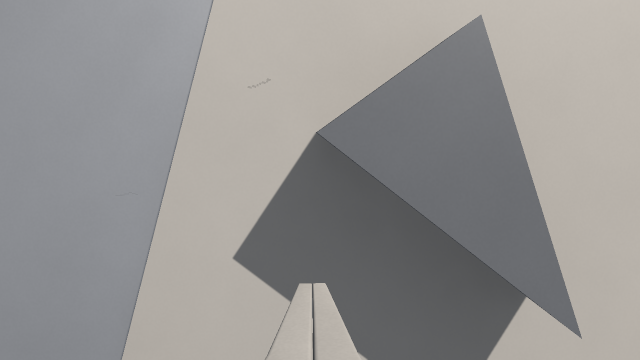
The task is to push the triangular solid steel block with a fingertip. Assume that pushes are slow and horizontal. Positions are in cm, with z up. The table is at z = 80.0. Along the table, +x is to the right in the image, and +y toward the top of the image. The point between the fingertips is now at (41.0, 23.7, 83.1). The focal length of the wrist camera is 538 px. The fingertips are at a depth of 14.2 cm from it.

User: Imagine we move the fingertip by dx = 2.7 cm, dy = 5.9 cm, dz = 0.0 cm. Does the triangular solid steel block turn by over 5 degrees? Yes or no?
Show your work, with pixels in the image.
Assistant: The push goes from (312, 304) to (416, 77).
In the image, it goes mostly up.
The center of mass is at (444, 161). Projected to the push's height, it's at (456, 164).
The push's line passes left of the center of mass.
Pushing up, left of the center of mass, turns it clockwise.
Answer: Yes
